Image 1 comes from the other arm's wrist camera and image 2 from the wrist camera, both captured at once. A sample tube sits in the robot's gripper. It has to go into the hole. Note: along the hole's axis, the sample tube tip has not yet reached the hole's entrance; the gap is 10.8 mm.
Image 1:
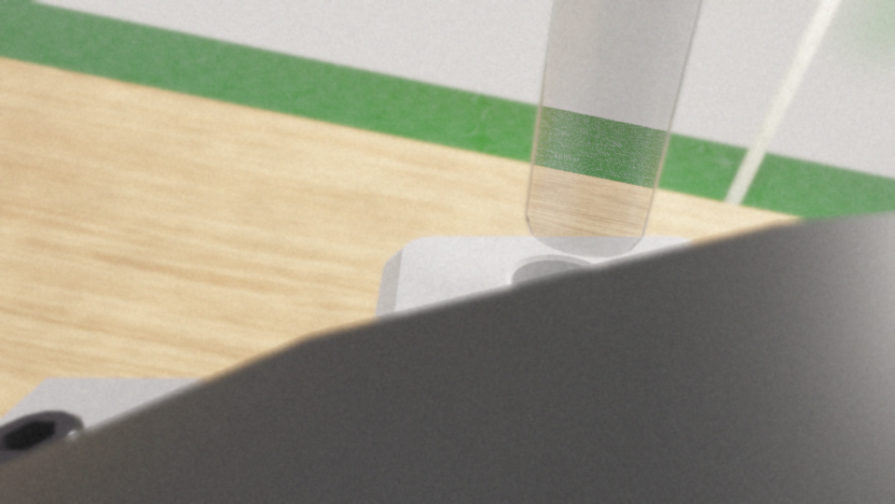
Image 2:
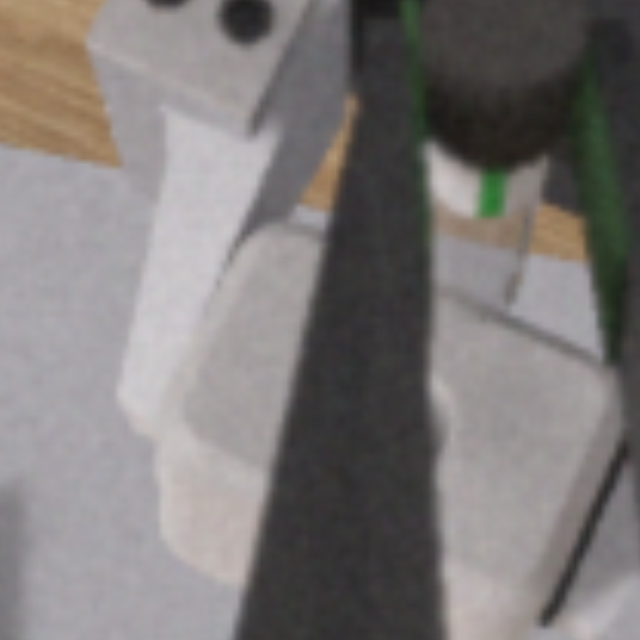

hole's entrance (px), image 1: [558, 280]
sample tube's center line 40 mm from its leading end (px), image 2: [502, 46]
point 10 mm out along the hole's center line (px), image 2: [407, 379]
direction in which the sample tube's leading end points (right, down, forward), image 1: [-0.06, 0.88, 0.48]
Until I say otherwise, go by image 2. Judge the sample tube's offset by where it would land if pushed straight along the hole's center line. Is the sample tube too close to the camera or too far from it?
Too far
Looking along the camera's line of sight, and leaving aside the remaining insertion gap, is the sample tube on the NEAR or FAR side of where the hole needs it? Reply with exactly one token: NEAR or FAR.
FAR
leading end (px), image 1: [581, 231]
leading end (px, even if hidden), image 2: [469, 277]
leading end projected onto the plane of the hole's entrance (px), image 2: [455, 324]
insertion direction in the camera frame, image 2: [-0.06, 0.45, 0.89]
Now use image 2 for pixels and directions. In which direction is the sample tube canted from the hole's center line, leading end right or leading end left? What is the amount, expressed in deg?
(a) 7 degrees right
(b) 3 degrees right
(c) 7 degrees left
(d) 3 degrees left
b
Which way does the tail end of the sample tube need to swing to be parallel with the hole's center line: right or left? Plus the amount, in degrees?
right, 3 degrees
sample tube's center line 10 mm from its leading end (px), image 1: [606, 99]
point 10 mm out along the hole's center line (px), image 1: [569, 188]
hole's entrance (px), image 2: [397, 418]
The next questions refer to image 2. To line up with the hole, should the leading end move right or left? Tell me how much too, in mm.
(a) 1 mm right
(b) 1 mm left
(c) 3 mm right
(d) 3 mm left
d
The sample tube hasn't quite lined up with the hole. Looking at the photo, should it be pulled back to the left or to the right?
It should be pulled back to the left.
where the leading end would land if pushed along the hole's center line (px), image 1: [566, 344]
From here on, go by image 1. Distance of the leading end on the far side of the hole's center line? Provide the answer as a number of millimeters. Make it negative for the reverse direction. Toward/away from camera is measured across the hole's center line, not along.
-10
